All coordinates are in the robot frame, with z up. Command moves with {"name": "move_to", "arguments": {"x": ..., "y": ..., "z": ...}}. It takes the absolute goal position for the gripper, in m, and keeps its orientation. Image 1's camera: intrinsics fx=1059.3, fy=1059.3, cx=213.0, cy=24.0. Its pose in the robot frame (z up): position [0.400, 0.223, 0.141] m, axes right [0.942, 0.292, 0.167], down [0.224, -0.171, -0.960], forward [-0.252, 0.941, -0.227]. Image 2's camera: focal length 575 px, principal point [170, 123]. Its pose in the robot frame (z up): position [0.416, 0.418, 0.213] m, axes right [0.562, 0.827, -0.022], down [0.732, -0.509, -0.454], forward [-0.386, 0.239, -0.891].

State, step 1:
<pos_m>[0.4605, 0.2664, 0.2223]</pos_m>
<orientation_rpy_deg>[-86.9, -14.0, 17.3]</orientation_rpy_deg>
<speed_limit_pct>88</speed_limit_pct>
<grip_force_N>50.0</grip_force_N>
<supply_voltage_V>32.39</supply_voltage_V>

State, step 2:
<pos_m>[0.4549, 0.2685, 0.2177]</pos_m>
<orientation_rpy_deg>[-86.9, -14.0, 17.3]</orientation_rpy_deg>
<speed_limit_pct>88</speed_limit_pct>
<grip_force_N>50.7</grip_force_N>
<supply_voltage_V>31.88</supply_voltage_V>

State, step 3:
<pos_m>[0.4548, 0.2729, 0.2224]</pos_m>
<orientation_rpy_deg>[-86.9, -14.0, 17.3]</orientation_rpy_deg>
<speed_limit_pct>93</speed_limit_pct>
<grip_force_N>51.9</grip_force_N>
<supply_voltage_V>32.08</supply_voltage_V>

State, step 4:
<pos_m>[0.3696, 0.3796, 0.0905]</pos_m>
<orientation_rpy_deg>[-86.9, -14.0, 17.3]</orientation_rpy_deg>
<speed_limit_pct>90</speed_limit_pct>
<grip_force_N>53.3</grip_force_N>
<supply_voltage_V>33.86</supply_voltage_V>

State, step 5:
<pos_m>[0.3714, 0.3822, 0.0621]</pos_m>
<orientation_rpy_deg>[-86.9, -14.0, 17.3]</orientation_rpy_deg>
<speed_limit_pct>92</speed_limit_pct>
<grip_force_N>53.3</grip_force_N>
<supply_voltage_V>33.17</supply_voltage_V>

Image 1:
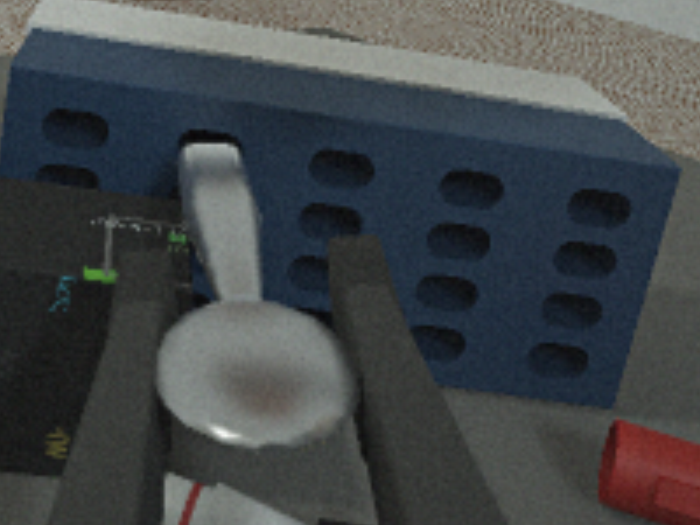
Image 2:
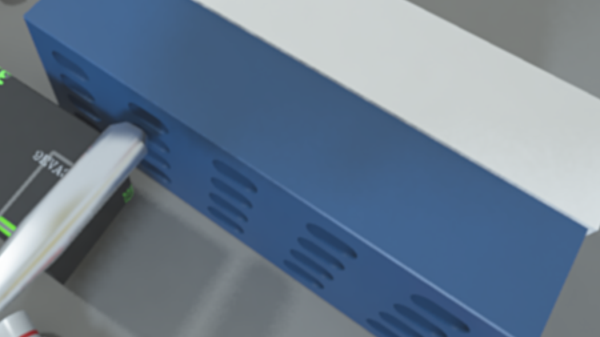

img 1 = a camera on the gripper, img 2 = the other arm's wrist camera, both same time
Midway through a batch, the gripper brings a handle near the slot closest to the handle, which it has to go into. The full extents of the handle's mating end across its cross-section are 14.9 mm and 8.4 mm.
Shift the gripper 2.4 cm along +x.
{"name": "move_to", "arguments": {"x": 0.3954, "y": 0.3822, "z": 0.0621}}
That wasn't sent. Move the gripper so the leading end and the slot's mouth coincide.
{"name": "move_to", "arguments": {"x": 0.3700, "y": 0.3876, "z": 0.0619}}
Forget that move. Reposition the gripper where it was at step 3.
{"name": "move_to", "arguments": {"x": 0.4548, "y": 0.2729, "z": 0.2224}}
